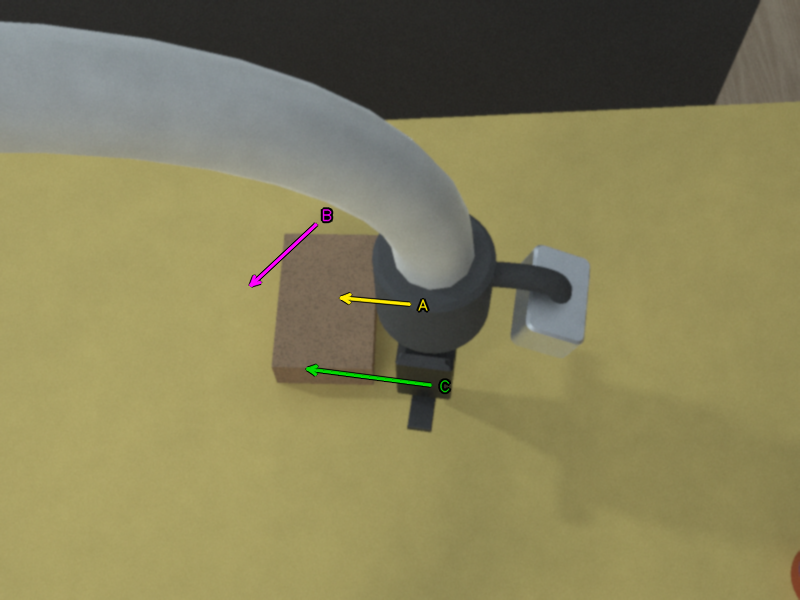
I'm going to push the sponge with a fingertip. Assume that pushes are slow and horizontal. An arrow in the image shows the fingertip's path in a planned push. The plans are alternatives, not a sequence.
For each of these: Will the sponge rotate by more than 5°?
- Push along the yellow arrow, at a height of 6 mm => Yes
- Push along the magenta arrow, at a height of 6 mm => Yes
